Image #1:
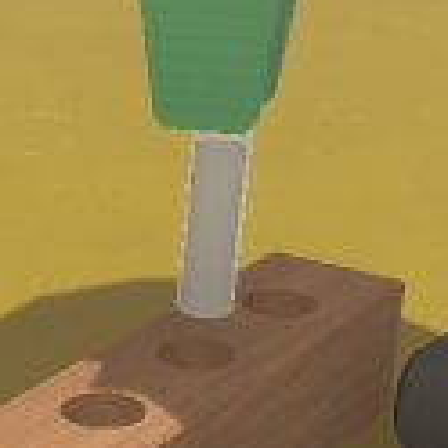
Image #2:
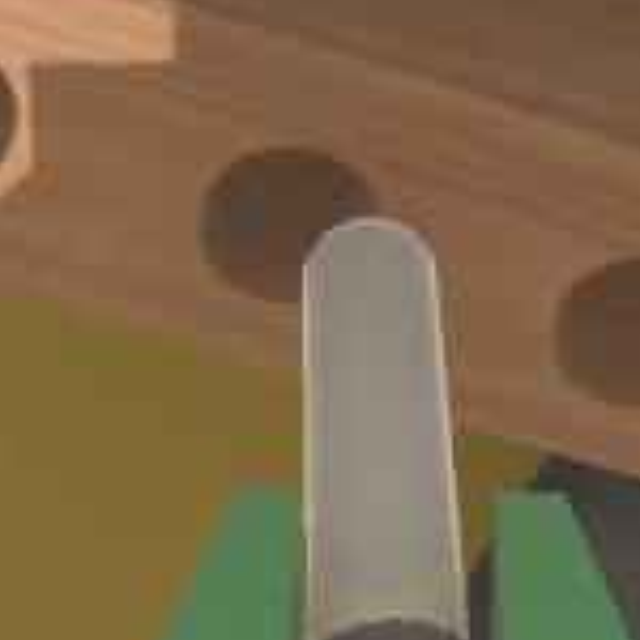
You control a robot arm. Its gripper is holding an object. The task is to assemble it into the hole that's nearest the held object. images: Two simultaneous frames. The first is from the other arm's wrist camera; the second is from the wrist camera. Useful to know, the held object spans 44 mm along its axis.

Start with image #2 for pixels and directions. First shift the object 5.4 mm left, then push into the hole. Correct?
No. Swing the object's tail end 3 degrees left, pivoting on its leading end. Then make that move, and slide it straight in.
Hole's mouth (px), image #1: (196, 353)
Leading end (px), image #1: (204, 309)
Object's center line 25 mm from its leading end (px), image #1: (221, 139)
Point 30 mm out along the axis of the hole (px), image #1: (210, 151)
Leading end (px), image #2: (369, 267)
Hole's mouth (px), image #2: (289, 225)
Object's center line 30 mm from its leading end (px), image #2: (387, 624)
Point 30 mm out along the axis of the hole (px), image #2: (263, 553)
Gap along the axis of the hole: 4.8 mm
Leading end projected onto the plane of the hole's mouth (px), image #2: (370, 222)
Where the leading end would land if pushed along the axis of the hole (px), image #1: (201, 339)

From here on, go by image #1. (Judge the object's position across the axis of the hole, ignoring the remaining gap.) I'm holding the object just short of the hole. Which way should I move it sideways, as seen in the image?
Left.
